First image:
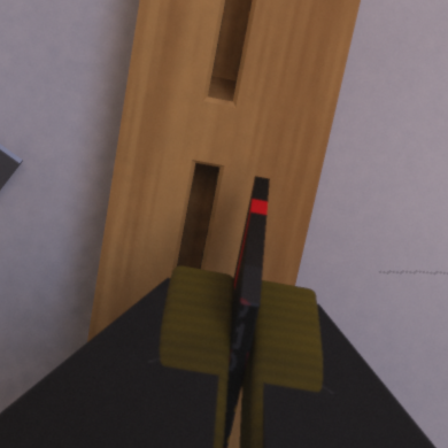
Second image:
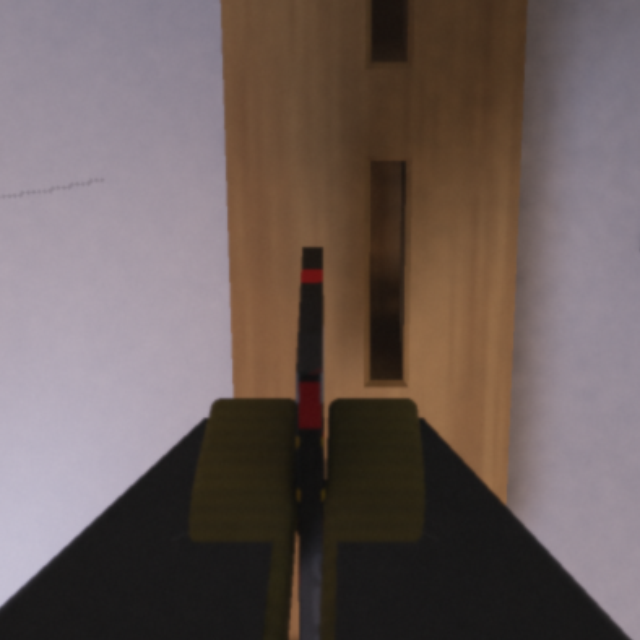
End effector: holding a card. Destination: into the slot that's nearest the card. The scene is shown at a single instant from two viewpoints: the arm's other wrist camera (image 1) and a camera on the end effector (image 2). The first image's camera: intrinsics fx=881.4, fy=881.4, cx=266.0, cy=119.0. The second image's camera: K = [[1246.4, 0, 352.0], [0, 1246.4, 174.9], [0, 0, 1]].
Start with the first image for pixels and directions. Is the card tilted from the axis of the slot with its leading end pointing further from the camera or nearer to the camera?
nearer
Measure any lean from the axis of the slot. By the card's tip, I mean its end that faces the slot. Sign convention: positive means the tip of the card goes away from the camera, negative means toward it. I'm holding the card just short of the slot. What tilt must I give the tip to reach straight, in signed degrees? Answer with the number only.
4
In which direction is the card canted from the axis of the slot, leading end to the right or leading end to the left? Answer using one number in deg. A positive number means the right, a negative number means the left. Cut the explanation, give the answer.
2
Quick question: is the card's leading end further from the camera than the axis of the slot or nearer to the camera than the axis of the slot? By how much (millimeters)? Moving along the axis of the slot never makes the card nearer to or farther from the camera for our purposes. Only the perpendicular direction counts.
4.5 mm nearer
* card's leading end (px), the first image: (246, 250)
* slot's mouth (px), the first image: (193, 241)
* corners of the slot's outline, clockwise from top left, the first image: (195, 164), (219, 168), (191, 315), (168, 311)
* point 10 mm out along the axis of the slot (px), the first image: (188, 271)
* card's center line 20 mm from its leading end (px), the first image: (237, 331)
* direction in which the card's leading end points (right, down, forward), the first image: [0.04, -0.36, 0.93]
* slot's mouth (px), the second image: (387, 275)
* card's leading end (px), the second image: (313, 359)
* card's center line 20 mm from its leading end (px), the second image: (312, 447)
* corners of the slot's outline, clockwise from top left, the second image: (370, 162), (406, 162), (403, 382), (369, 382)
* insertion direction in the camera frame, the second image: [0.00, -0.30, 0.95]
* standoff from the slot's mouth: 10.2 mm
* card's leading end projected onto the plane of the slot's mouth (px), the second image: (316, 318)
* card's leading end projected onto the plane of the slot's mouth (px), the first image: (248, 221)
